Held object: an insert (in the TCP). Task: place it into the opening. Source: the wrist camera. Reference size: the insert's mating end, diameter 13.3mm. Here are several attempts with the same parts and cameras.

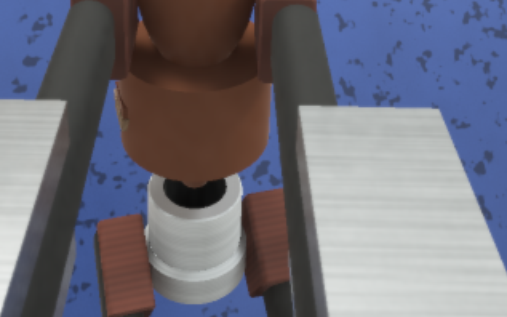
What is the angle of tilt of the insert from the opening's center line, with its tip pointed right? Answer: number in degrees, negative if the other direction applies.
0
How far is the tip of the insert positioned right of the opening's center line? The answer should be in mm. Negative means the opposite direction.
-0.1
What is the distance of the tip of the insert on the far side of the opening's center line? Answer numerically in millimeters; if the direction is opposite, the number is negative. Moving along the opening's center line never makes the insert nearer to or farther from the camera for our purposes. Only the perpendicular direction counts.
0.0
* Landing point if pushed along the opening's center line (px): (194, 185)

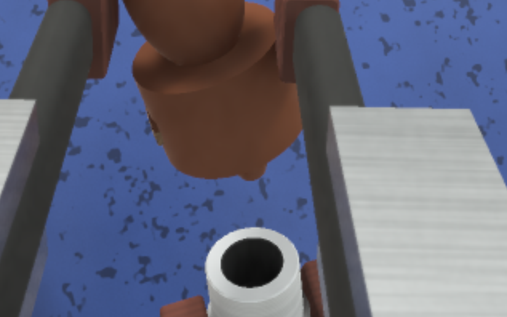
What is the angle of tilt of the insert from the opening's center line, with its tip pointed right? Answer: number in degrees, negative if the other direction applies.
12
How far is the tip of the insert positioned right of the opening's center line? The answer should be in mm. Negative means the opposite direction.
2.8
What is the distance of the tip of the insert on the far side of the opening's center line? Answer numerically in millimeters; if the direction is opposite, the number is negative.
5.8
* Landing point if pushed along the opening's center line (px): (261, 240)

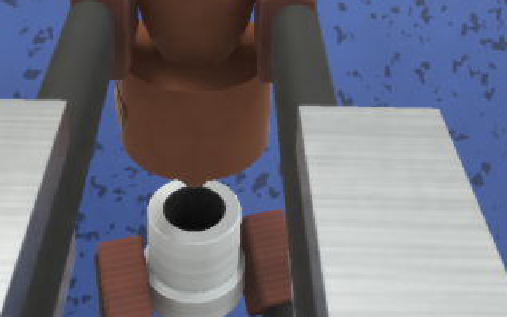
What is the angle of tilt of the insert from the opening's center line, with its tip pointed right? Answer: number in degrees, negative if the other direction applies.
0
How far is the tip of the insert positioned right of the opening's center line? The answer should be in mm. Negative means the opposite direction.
0.0
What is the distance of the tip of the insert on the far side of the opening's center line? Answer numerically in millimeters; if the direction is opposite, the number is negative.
0.0
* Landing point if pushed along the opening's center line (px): (194, 207)

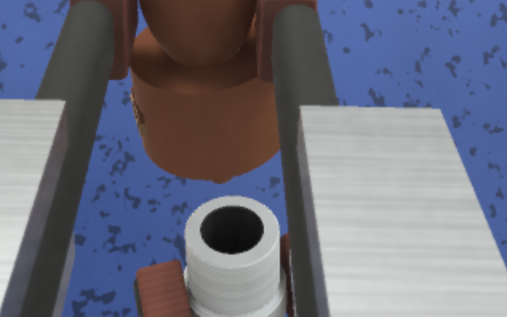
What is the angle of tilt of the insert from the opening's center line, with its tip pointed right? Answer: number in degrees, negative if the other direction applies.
4
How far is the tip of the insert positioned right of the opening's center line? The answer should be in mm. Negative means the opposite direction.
-2.0
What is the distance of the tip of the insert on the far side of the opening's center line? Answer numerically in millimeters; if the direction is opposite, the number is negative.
5.6
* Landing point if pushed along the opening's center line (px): (222, 211)

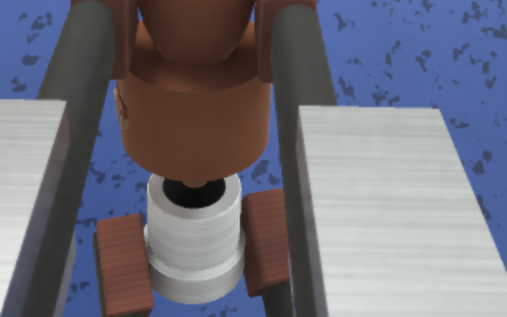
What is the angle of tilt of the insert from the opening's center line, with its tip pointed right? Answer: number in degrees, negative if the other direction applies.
0
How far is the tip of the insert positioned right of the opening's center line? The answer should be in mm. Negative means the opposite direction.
0.1
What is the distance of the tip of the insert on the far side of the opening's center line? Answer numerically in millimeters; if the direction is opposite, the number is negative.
-0.1
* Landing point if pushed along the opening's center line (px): (194, 185)

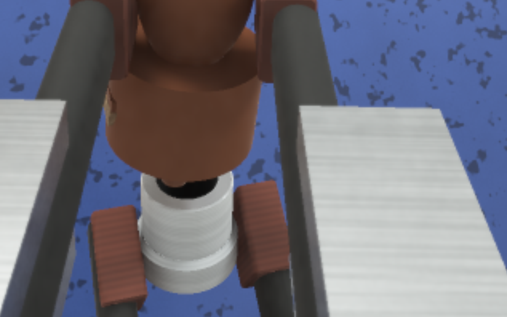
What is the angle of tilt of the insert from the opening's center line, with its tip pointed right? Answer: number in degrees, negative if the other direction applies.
-5
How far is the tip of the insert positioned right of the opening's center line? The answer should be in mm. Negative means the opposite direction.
-2.9
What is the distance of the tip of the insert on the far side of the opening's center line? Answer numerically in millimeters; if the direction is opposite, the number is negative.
-3.4
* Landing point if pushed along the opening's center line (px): (174, 187)

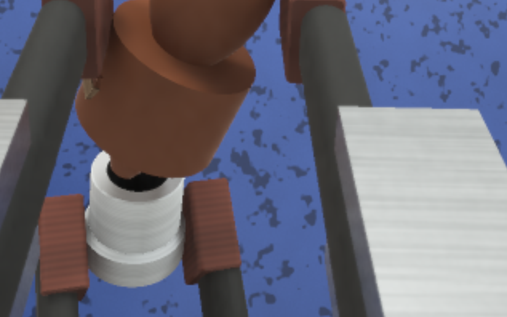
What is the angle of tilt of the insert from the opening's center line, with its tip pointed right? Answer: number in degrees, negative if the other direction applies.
-19
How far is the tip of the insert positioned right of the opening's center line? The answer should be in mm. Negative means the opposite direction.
-3.4
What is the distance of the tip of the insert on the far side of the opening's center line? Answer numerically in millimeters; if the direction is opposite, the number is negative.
-4.0
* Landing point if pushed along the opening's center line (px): (122, 181)

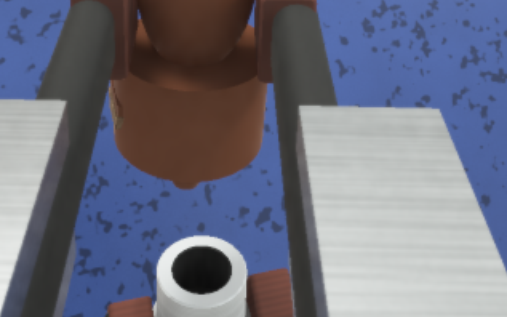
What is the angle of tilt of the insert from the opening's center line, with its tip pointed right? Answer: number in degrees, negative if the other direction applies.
-2
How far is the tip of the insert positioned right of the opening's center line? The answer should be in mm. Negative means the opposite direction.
-3.9
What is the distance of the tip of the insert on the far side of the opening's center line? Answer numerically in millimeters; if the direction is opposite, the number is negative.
0.3
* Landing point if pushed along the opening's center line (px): (185, 268)
